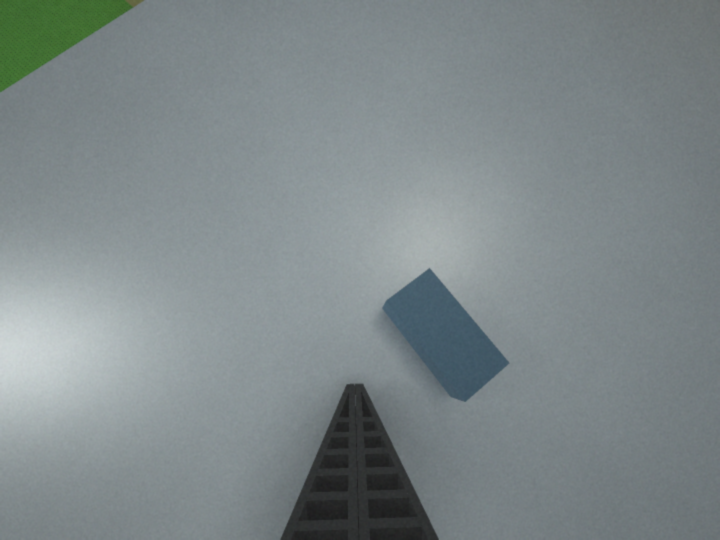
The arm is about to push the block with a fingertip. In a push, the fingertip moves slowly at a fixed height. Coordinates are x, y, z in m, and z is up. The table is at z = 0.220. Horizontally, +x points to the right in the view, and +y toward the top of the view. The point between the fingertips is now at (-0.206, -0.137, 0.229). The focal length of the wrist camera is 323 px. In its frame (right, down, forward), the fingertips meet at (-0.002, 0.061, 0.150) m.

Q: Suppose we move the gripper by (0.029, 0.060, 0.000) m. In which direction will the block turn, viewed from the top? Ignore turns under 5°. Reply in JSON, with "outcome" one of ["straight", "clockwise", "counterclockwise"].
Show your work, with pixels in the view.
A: The push goes from (355, 400) to (411, 275).
In the view, it goes mostly up.
The center of mass is at (440, 333).
The push's line passes left of the center of mass.
Pushing up, left of the center of mass, turns it clockwise.
Answer: {"outcome": "clockwise"}

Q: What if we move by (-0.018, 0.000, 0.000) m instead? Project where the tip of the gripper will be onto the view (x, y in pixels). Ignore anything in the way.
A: (316, 400)

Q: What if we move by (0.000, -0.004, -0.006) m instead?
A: (355, 407)

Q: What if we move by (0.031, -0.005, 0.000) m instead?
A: (422, 410)

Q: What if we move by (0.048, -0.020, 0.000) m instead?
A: (460, 446)

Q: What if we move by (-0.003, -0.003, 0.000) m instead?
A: (349, 406)
